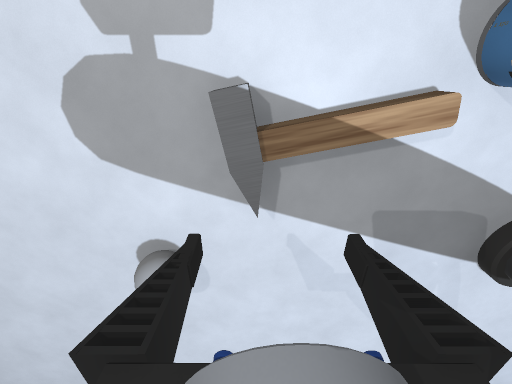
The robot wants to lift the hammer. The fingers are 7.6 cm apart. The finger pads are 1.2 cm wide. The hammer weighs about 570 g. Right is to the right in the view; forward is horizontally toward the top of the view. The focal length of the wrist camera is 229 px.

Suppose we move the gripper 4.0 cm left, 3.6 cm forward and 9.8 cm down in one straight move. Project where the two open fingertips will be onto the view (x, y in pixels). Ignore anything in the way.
[173, 133] and [264, 134]

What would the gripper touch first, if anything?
The hammer

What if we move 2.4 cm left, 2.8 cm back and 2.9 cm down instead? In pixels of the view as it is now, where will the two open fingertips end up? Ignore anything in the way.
[180, 248] and [289, 248]

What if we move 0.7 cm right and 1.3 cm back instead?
[217, 262] and [353, 262]

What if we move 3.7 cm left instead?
[132, 244] and [276, 244]

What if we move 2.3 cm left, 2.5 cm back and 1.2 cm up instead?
[159, 295] and [301, 295]
